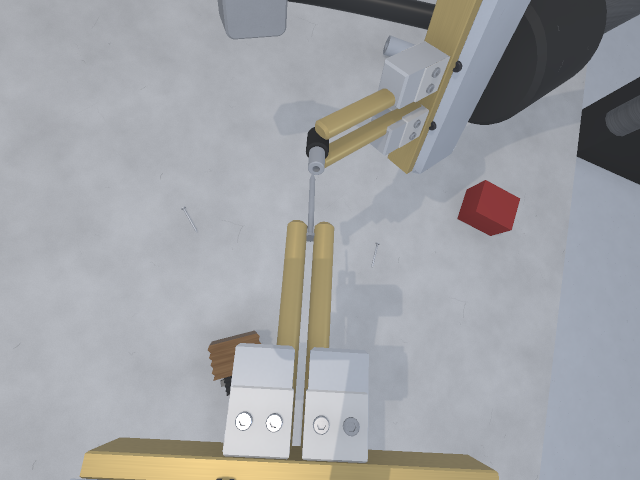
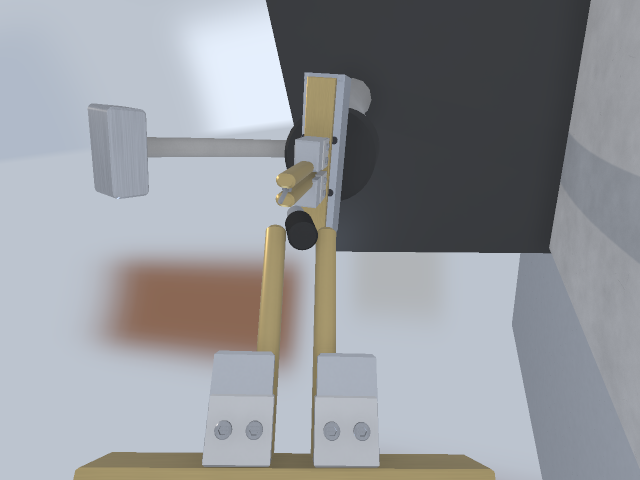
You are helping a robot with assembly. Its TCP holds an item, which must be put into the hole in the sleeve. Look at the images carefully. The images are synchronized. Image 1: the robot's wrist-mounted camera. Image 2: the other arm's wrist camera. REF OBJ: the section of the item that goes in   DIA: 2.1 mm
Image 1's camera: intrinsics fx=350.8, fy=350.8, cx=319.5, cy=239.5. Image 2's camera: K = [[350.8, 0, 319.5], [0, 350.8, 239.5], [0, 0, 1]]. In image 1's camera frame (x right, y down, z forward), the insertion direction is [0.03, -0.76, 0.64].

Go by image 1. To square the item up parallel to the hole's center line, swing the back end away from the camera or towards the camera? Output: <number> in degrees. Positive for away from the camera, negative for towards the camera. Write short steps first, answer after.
Leading end at (312, 172)
20 mm back along its center line: (311, 217)
If it were straight, that would be at (309, 210)
The difference has a component of 7.8 px away from the camera
At about 2.04 px/mm, that's 7.8 / 2.04 = 3.8 mm
Its back end leans asin(3.8 / 20) = 11° that way, so its leading end points towards the camera
Answer: -11
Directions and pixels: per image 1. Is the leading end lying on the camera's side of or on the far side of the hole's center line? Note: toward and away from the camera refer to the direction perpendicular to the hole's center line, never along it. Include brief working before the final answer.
Image 1: leading end at (312, 172), hole at (316, 169)
Image 2: leading end at (279, 203), hole at (295, 213)
Let g be the gap along the axis, d the offset away from image 1's camera, and s the offset to the right in image 1
s ≈ -1.2 mm
In image 1 it looks 1.4 mm out along the axis: 0.62 g + 0.78 d + 0.01 s = 1.4
In image 2 it looks -4.9 mm across the axis (right is positive): 0.94 d - 0.33 s = -4.9
Solving: g = 9.4 mm, d = -5.6 mm
Answer: camera's side
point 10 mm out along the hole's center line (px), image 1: (315, 185)
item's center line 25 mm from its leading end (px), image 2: (286, 190)
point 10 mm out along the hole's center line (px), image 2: (293, 206)
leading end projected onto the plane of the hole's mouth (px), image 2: (280, 210)
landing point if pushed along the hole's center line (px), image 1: (313, 157)
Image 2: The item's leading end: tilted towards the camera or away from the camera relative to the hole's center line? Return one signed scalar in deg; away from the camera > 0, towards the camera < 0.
-5
